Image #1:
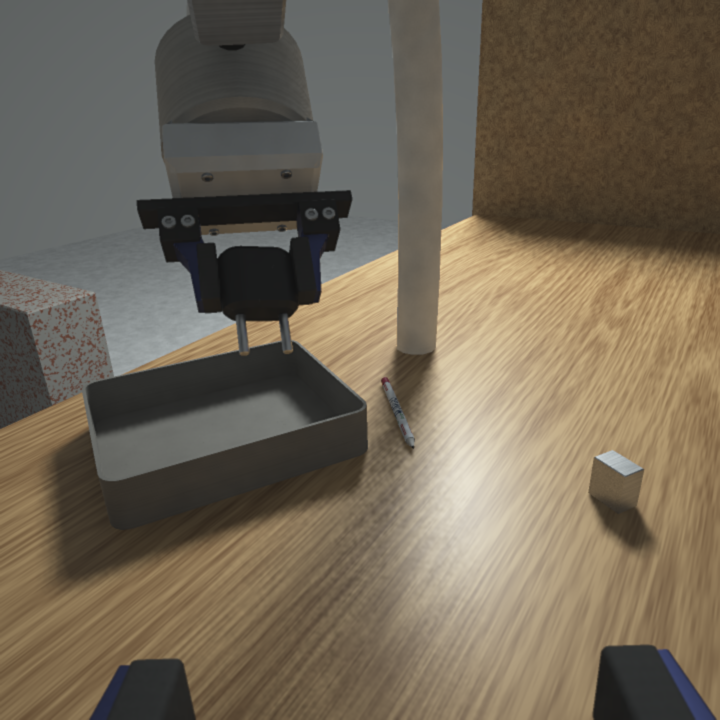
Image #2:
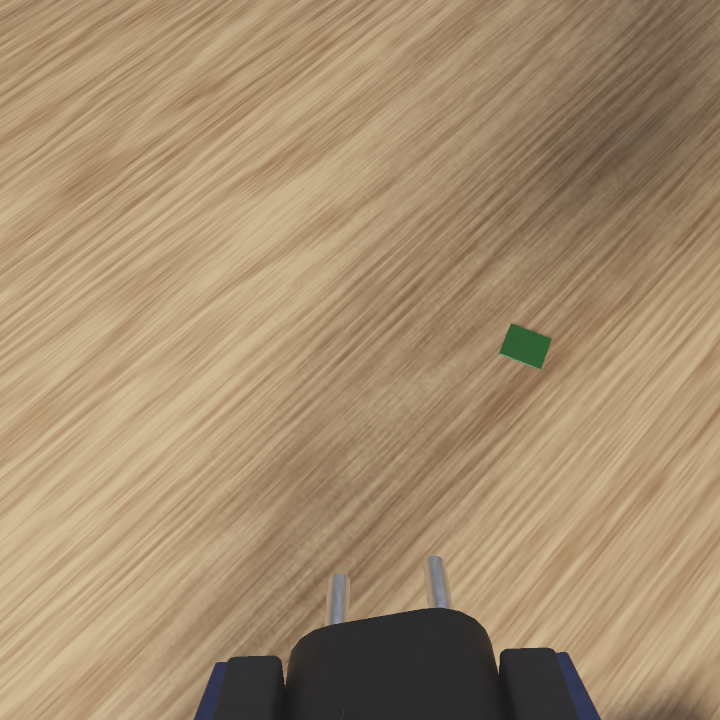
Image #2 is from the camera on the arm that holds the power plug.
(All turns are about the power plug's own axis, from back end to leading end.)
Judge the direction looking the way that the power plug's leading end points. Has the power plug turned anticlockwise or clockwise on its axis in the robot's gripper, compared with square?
Anticlockwise
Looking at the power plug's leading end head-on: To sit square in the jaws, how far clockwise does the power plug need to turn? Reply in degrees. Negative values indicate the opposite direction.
-11
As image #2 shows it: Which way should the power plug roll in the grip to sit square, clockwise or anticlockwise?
Clockwise
